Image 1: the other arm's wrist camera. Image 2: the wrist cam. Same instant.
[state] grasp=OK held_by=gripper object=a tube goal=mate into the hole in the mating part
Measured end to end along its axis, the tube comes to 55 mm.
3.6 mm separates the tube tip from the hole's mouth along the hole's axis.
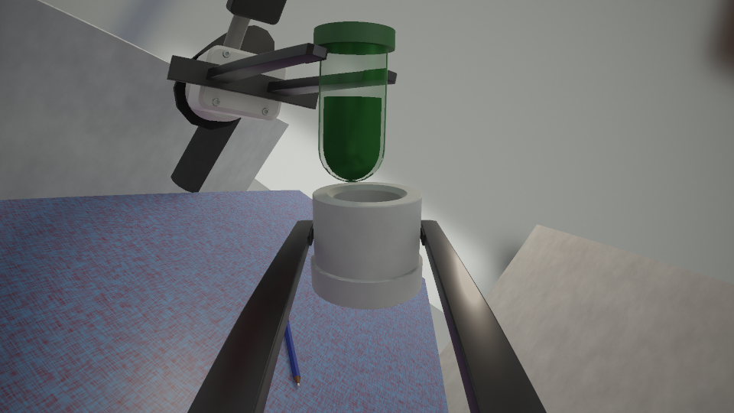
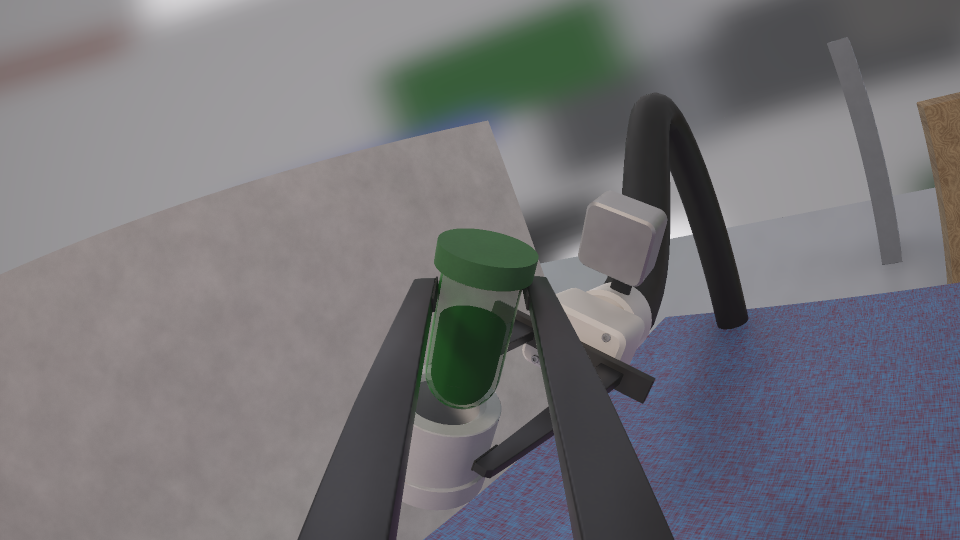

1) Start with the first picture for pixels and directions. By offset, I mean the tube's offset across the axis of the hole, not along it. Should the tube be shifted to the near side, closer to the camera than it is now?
Yes
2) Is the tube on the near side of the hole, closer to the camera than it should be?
No
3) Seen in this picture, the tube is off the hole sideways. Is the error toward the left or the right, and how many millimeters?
Toward the left, 6 mm
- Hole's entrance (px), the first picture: (367, 192)
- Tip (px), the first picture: (350, 181)
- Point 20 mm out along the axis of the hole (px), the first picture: (367, 136)
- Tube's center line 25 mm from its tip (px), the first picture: (352, 112)
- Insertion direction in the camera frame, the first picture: [-0.01, 0.97, 0.26]
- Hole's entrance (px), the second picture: (445, 397)
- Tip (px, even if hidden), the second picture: (456, 400)
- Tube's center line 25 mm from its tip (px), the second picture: (470, 336)
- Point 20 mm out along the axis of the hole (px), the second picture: (456, 349)
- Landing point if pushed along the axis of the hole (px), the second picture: (455, 408)
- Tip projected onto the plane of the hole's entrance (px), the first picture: (350, 190)
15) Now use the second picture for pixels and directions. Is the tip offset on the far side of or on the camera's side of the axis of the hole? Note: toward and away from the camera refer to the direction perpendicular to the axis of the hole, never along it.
Camera's side
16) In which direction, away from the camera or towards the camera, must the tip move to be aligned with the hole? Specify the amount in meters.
0.005 m away
